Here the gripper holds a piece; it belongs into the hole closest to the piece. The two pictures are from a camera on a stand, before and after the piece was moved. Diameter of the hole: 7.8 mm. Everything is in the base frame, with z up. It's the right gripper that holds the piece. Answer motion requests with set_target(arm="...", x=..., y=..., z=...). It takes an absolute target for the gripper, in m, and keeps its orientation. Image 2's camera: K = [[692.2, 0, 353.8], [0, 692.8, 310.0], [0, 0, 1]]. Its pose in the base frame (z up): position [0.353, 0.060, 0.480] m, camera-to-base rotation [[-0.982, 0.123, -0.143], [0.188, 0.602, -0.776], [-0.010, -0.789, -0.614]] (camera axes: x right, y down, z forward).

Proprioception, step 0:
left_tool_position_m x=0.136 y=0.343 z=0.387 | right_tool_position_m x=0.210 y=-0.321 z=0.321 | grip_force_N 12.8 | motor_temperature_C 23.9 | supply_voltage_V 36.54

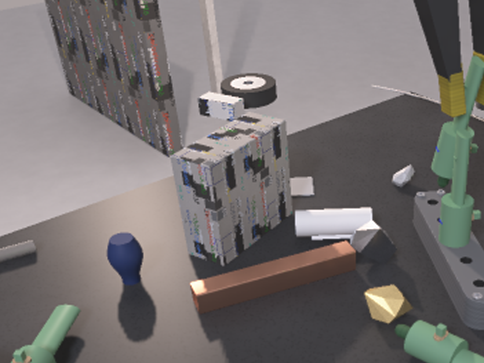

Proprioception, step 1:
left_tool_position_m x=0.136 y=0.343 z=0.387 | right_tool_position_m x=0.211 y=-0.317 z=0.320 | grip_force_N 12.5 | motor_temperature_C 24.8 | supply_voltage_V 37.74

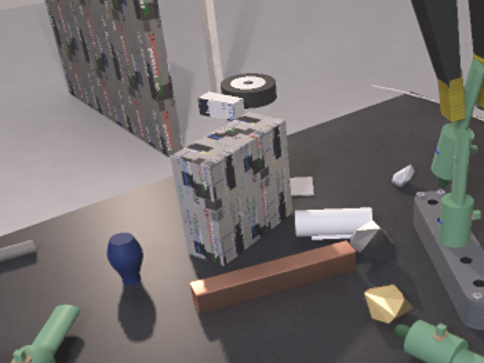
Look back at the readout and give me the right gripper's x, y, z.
x=0.211 y=-0.317 z=0.320
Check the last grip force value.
12.5 N
